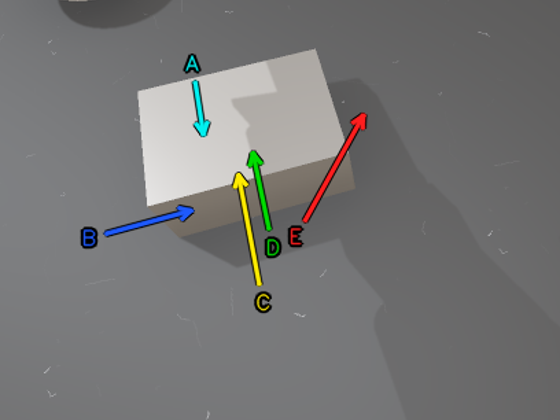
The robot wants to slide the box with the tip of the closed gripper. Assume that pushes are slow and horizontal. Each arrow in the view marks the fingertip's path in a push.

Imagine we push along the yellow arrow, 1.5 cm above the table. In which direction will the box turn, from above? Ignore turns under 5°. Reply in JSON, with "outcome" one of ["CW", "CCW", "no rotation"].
{"outcome": "CW"}
